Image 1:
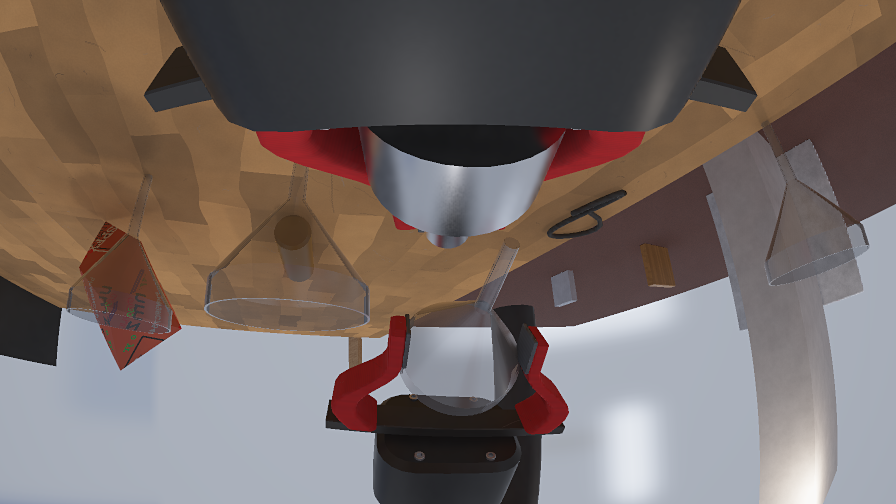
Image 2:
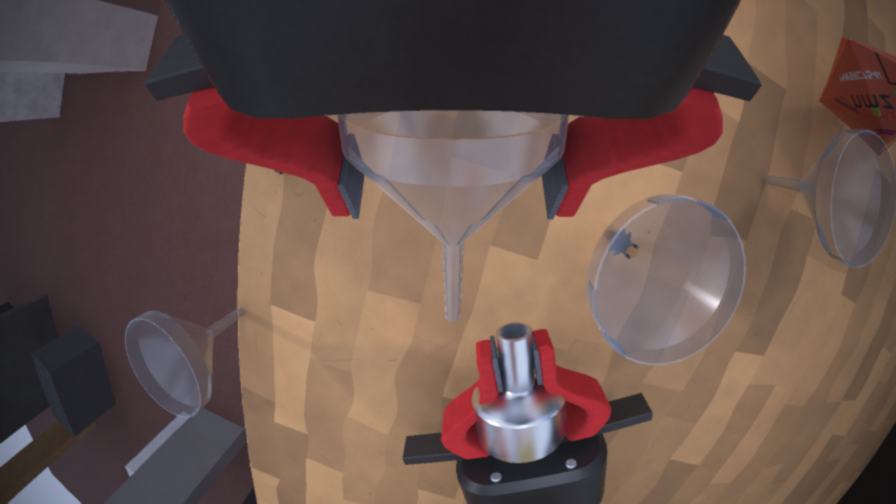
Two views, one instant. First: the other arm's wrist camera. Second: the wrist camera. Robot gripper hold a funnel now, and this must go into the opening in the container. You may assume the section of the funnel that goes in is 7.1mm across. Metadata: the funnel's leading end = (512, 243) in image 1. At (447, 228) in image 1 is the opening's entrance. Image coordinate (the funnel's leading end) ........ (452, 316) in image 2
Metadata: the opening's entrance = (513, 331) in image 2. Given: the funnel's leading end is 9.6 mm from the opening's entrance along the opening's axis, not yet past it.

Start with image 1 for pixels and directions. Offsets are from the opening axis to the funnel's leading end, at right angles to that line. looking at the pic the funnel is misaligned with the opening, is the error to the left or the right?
to the right
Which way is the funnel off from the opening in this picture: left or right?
right
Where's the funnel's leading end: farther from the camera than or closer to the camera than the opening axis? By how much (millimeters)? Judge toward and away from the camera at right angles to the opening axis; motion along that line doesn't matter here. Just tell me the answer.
7 mm farther
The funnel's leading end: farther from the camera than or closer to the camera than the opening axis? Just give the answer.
farther
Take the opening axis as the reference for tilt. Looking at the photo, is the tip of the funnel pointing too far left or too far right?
It's pointing too far right.
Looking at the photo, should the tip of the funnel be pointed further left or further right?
It should be pointed further left.
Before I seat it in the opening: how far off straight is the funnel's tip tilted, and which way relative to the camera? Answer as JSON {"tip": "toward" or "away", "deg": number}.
{"tip": "away", "deg": 21}
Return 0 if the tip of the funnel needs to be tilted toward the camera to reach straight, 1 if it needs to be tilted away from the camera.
0
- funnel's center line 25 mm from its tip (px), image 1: (490, 289)
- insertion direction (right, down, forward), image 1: [0.06, -0.43, -0.90]
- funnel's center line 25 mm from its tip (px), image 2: (453, 266)
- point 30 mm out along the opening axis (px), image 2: (506, 259)
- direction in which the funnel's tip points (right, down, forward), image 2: [0.00, 0.77, 0.63]
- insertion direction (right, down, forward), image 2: [0.15, 0.93, 0.34]
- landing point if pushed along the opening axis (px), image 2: (456, 337)
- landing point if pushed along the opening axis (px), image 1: (518, 229)
